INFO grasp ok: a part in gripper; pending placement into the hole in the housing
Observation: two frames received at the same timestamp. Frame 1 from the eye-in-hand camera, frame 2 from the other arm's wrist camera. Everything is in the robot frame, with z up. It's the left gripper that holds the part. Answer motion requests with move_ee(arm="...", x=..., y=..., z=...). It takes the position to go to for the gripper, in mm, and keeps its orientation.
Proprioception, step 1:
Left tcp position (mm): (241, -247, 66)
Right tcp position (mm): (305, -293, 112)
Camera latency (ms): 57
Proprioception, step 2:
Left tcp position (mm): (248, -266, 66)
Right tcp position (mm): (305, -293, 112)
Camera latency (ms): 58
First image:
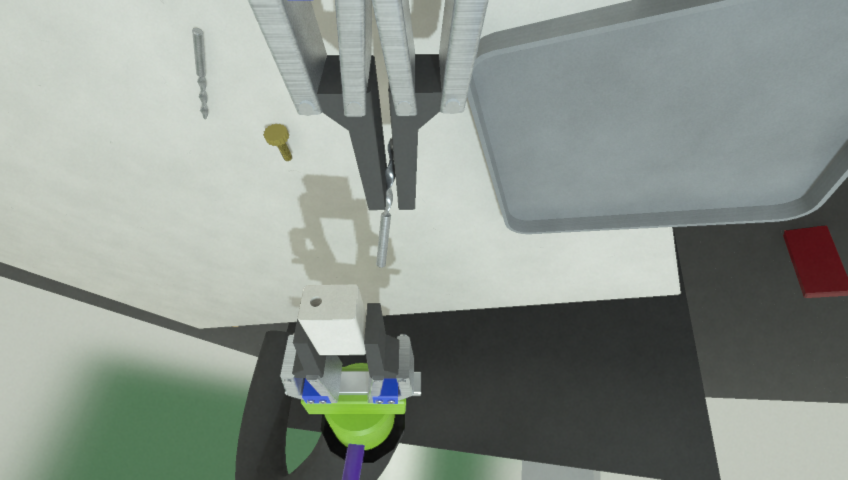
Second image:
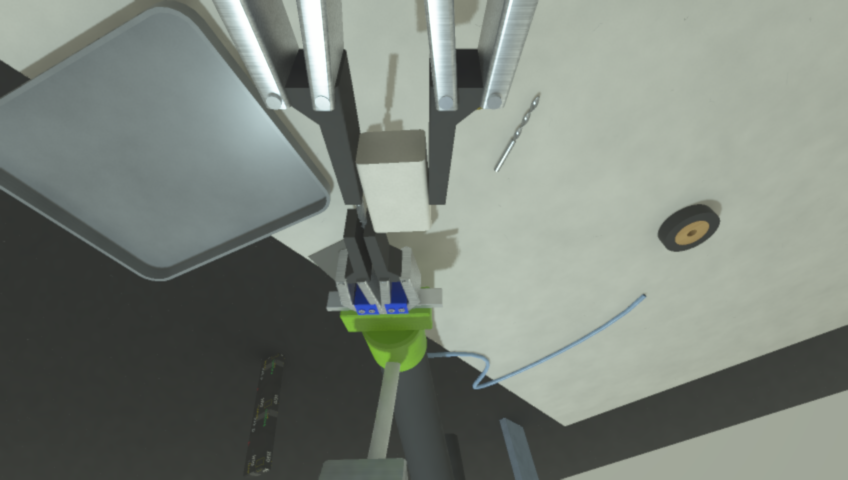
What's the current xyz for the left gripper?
(248, -266, 66)
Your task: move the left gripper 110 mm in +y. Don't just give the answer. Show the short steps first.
Now at (248, -266, 66)
Move by (0, 110, 0)
x: 248 + 0 = 248
y: -266 + 110 = -156
z: 66 + 0 = 66
Final answer: move_ee(arm="left", x=248, y=-156, z=66)
